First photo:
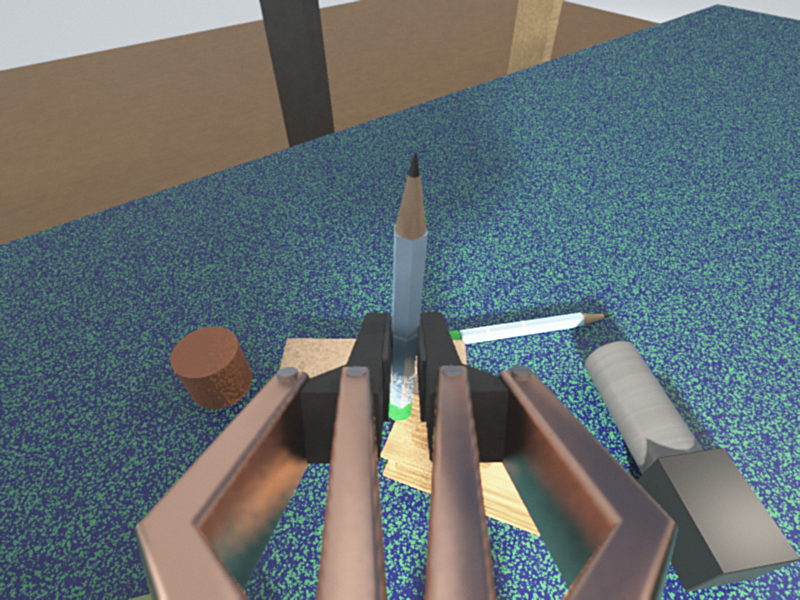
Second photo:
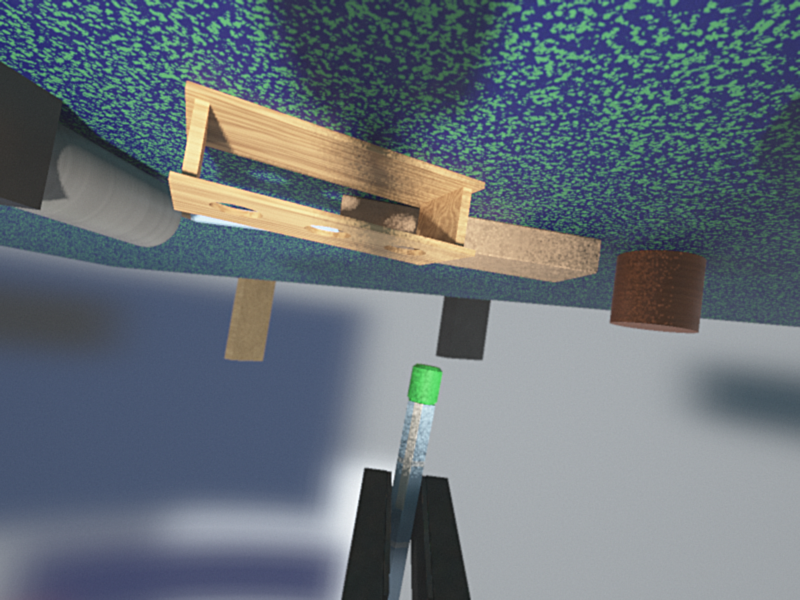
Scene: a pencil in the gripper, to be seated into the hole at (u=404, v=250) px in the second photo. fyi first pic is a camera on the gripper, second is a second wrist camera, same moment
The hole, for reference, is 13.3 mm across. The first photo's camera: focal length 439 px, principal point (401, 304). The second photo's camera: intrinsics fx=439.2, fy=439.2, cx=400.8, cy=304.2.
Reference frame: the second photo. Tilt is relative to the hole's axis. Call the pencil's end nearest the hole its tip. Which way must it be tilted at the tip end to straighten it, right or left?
left
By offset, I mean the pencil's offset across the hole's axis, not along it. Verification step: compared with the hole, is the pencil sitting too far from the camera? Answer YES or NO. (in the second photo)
NO
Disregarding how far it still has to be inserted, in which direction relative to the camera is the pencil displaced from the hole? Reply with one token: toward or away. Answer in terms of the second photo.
toward
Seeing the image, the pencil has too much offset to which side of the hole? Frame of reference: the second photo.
The right
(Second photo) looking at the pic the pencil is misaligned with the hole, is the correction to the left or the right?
to the left
